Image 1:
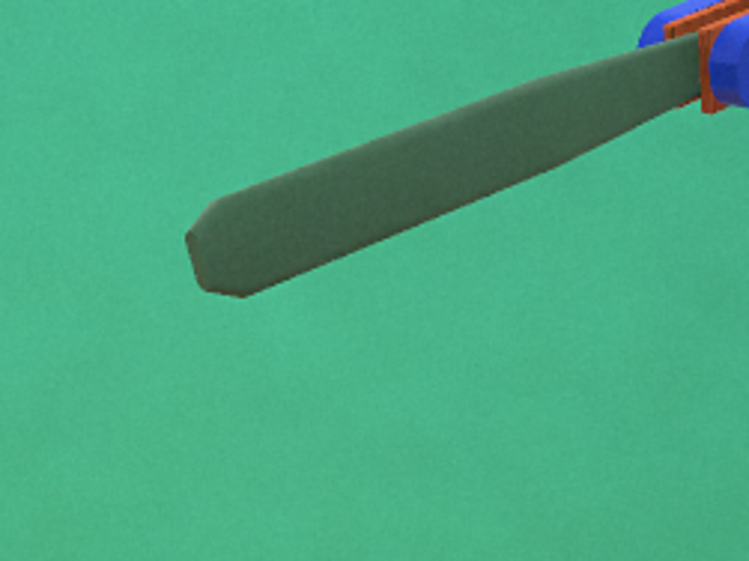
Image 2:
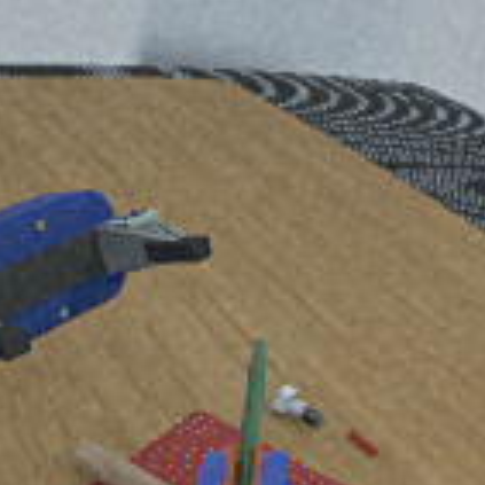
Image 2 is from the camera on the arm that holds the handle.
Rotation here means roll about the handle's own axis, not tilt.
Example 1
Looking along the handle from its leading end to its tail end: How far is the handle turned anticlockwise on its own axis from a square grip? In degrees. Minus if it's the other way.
13
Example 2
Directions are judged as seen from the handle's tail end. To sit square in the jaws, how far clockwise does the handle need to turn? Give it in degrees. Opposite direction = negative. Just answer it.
-13
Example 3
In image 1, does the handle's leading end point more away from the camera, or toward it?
toward
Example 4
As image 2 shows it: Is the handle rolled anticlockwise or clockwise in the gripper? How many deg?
13 degrees clockwise
